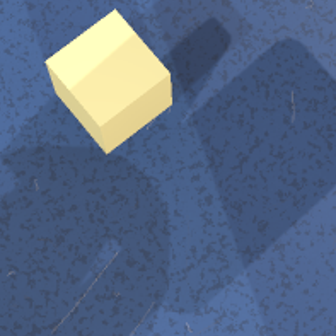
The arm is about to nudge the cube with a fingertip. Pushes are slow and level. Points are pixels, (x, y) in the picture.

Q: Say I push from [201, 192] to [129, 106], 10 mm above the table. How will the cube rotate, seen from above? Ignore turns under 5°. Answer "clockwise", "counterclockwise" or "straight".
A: straight
